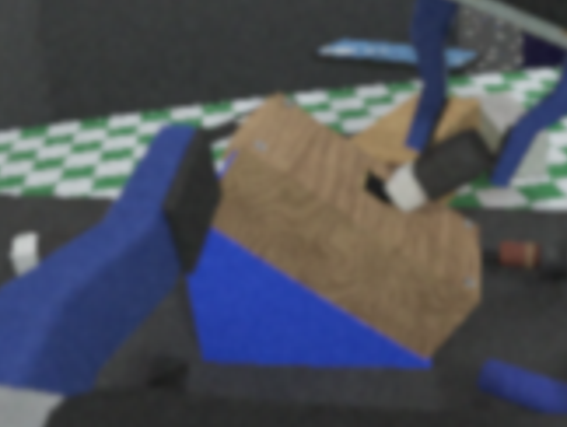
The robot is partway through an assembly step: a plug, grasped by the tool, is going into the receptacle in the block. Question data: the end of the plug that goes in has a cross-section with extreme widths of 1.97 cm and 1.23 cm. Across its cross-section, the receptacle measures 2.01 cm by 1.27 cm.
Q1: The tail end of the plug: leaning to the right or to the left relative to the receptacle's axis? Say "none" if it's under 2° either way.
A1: right

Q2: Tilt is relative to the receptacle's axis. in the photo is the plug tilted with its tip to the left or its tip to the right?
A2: left

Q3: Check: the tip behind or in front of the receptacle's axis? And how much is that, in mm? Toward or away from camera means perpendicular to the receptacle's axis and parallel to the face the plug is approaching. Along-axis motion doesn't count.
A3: Hard to tell from this view: somewhere between 1.0 mm behind and 15.0 mm behind. A closer look or another angle would help.

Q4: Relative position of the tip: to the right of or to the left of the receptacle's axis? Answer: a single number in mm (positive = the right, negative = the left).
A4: 7.4

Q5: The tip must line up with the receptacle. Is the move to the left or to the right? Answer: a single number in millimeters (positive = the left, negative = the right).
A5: 7.4

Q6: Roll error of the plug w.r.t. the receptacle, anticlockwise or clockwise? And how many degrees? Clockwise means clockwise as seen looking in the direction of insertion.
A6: Unclear from this view: probably between 25° clockwise and 6° anticlockwise. A closer look or another angle would help.

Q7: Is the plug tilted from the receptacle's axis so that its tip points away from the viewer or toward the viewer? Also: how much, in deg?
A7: away, 3°

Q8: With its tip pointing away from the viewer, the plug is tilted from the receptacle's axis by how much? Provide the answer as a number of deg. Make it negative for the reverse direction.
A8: 3
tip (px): [401, 191]
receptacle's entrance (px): [378, 188]
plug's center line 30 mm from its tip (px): [468, 154]
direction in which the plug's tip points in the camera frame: [-0.83, 0.45, 0.32]
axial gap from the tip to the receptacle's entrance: 2.7 mm
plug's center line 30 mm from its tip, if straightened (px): [448, 131]
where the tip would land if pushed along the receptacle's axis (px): [396, 196]
